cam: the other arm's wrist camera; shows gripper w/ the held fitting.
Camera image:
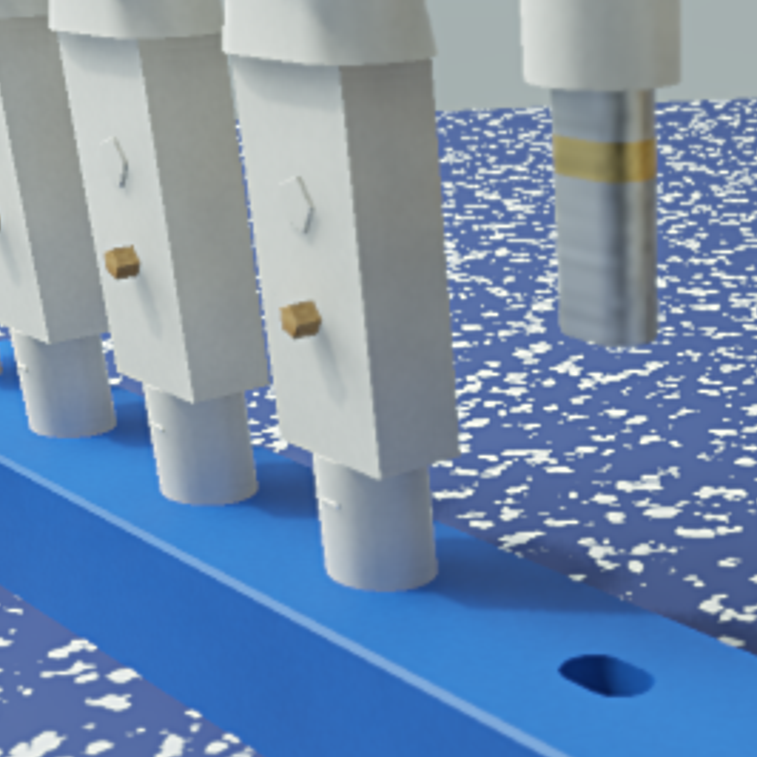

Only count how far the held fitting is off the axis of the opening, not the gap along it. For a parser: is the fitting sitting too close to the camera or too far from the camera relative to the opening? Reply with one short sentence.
It is too close to the camera.
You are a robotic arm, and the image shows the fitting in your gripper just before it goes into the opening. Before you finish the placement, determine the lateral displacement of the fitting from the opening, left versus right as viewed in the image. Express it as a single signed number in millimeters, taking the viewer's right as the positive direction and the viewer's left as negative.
+0.9 mm
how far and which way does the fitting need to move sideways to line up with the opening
0.9 mm left
